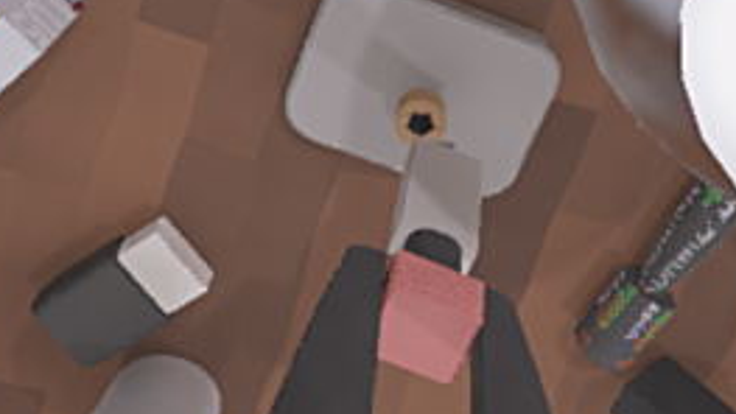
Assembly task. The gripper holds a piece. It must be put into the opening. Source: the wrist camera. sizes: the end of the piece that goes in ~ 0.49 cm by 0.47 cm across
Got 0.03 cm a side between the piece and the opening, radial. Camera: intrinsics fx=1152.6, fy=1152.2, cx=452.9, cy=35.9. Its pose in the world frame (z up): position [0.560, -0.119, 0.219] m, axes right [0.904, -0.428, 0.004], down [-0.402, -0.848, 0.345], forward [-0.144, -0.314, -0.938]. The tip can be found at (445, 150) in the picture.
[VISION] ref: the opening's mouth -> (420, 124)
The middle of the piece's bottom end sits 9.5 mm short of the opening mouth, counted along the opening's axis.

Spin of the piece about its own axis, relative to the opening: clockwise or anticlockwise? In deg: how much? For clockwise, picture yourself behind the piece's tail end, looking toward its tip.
Hard to tell from this view: probably between 22.0 deg clockwise and 6.0 deg anticlockwise. I'd look again from closer, or from another side.

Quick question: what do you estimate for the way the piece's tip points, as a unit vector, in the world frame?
[0.04, -0.04, -1.00]

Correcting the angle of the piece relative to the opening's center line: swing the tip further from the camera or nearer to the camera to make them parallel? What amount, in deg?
Nearer, 1.1 deg

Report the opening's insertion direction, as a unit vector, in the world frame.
[0.00, 0.00, -1.00]

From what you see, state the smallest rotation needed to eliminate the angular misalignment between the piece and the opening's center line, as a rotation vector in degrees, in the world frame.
[2, 2, 0]

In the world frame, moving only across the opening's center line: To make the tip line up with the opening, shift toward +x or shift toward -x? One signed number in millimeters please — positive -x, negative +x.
4.0

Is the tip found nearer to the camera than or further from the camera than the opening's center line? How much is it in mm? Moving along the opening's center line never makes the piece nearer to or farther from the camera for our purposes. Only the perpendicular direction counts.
Further, 0.9 mm
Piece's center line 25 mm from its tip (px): (437, 212)
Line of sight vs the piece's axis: 24.9 deg
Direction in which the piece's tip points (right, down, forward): [0.05, -0.33, 0.94]
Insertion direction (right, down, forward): [0.00, -0.35, 0.94]
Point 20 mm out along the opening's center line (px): (418, 170)
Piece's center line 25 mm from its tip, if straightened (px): (445, 215)
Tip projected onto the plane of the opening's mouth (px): (445, 129)
